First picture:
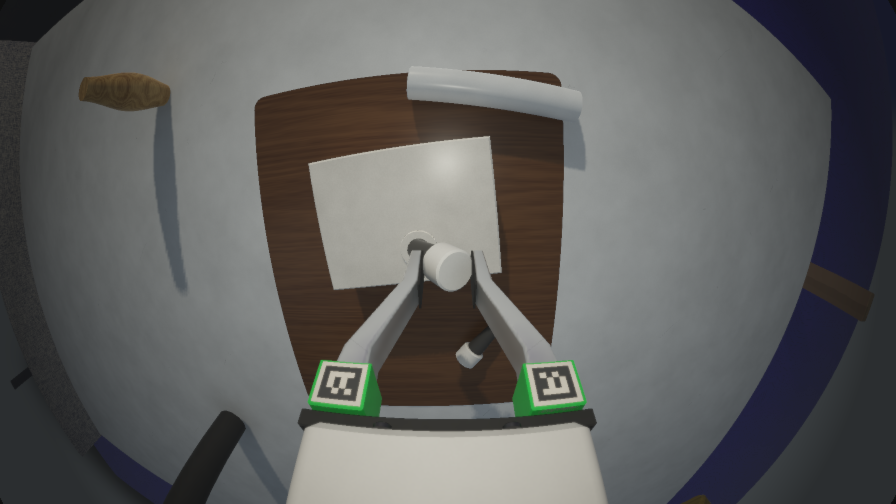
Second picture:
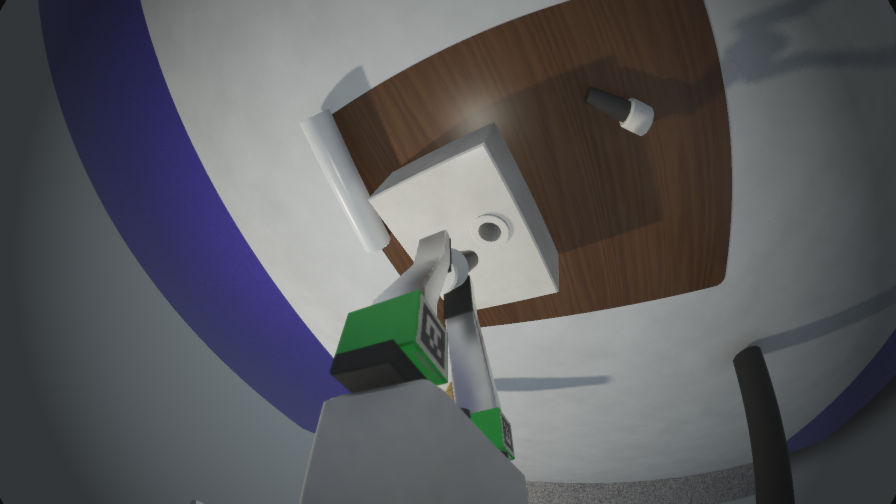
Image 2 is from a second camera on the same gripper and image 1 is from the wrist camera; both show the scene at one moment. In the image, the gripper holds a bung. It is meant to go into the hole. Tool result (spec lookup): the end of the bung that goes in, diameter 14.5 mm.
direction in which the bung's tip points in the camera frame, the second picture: [0.43, -0.14, 0.89]

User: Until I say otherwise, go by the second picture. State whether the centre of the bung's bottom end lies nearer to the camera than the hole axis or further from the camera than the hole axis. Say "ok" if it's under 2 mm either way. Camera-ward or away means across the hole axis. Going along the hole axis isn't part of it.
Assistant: further

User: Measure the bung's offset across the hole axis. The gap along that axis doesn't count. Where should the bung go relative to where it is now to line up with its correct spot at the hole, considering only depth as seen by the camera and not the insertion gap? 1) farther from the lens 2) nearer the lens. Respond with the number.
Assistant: 2
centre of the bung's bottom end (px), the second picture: [469, 259]
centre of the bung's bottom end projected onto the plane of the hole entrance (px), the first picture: [419, 237]
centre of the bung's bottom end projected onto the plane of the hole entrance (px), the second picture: [477, 233]
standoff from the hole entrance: 25.9 mm
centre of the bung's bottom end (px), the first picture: [416, 249]

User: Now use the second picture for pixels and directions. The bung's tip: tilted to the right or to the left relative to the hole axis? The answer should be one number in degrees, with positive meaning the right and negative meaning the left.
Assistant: 17

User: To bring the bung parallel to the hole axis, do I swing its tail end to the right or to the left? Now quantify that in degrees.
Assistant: 17° right
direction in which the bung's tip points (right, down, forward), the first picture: [-0.52, -0.26, 0.81]
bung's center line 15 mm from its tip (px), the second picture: [459, 263]
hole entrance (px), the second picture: [489, 232]
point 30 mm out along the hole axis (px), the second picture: [481, 263]

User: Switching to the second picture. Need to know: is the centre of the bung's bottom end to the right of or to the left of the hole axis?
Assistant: left

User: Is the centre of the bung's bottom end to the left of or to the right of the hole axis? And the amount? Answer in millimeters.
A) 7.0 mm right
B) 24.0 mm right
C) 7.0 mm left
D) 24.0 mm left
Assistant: C
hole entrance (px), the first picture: [418, 249]

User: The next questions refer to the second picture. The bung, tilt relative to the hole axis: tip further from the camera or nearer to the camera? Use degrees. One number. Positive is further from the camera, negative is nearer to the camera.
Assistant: 27

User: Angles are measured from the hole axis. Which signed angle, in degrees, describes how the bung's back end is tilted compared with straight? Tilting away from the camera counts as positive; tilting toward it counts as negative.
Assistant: -27°
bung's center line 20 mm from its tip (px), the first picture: [433, 258]

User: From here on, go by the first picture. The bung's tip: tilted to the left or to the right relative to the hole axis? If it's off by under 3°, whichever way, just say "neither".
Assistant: left

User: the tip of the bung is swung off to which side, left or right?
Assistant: left
